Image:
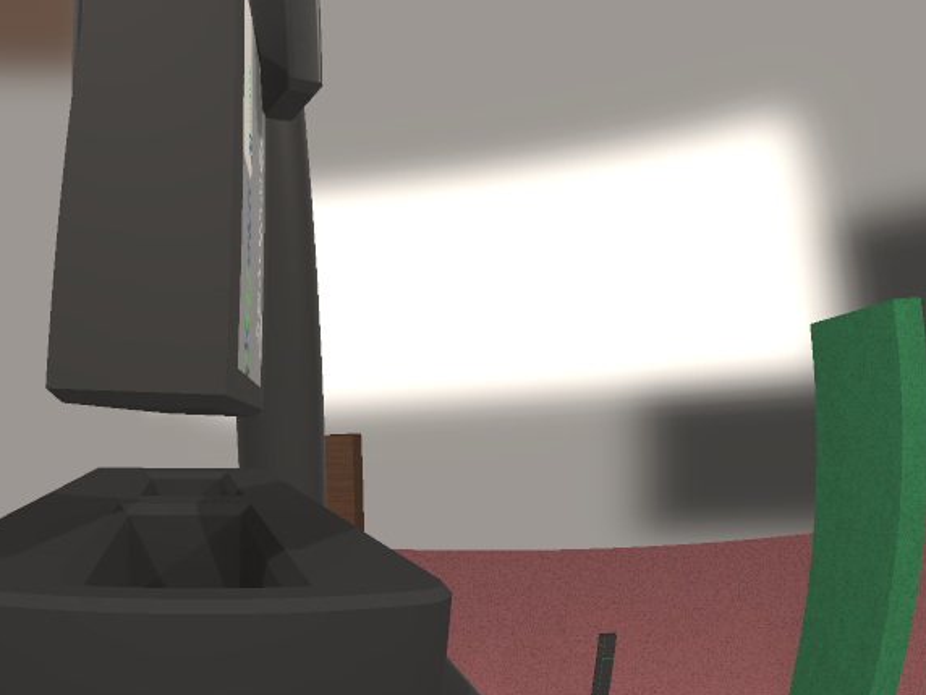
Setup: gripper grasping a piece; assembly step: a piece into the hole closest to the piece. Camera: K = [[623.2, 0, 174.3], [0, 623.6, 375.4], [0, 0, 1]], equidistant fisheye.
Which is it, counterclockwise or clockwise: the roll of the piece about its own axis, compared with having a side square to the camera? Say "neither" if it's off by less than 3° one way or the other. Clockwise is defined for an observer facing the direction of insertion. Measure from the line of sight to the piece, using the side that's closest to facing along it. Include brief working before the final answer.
Across its leading end, its midline runs from (128, 409) to (239, 414)
Square to the camera, that would run from (126, 409) to (239, 414)
So it's rolled about 11° clockwise
So: Clockwise

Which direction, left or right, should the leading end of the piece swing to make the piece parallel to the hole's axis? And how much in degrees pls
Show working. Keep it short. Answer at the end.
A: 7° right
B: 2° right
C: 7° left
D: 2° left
Leading end at (183, 412)
50 mm back along its center line: (196, 97)
If it were straight, that would be at (184, 97)
The difference has a component of 12.8 px right
At about 6.23 px/mm, that's 12.8 / 6.23 = 2.1 mm
Its rear end leans asin(2.1 / 50) = 2° that way, so its leading end points left
So: B

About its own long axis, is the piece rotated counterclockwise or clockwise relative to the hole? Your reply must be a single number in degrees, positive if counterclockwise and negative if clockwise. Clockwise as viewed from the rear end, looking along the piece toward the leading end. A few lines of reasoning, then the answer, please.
Across its leading end, its midline runs from (128, 409) to (239, 414)
Matched to the hole, that would run from (126, 409) to (239, 414)
So it's rolled about 11° clockwise
So: -11

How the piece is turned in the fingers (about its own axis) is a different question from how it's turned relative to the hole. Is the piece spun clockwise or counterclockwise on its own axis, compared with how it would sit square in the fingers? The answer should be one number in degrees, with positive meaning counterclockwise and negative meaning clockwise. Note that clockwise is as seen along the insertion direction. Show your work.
Across its leading end, its midline runs from (128, 409) to (239, 414)
Square in the fingers, that would run from (127, 409) to (237, 414)
So it's rolled about 25° clockwise
So: -25

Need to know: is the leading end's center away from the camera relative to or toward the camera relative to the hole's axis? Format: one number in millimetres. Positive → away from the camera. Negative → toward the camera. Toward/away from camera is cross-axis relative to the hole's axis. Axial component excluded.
2.8

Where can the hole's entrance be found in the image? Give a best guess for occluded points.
(183, 531)

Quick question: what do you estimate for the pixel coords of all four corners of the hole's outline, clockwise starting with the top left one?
(128, 504), (241, 505), (289, 581), (74, 580)

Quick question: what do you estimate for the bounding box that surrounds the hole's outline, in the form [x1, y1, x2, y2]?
[74, 504, 289, 581]

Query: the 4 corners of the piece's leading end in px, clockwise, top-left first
(62, 402), (212, 409), (254, 417), (167, 413)

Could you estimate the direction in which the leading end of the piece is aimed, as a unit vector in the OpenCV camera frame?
[-0.05, 1.00, -0.07]

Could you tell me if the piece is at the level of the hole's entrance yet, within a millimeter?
No

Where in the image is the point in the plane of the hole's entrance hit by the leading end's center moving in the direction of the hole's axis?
(182, 528)
